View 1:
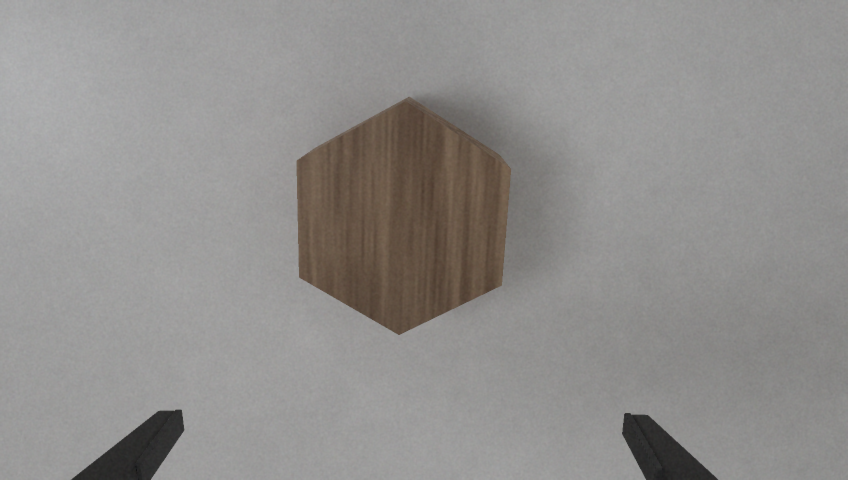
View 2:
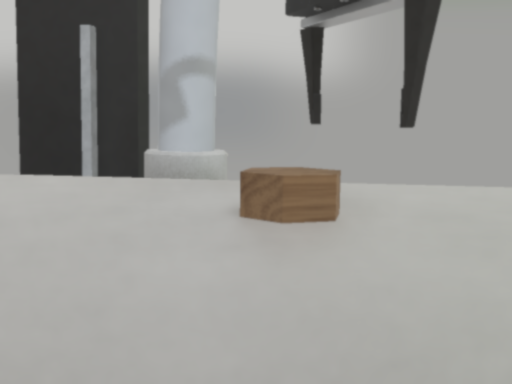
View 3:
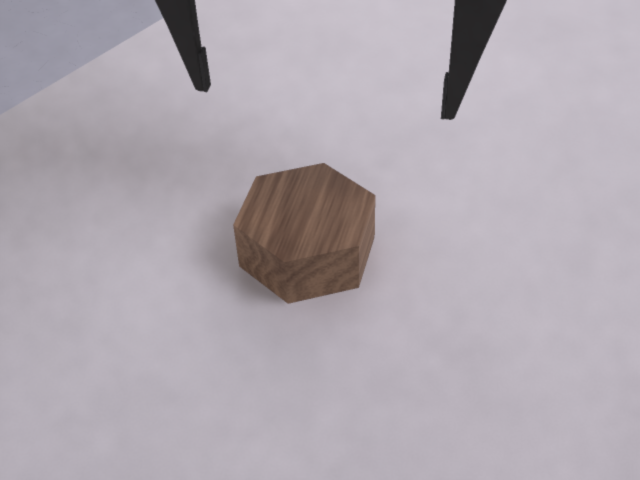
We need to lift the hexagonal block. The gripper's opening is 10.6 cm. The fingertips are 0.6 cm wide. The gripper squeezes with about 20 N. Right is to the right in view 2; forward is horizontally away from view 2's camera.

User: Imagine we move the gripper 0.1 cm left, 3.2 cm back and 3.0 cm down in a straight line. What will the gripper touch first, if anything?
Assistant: Nothing
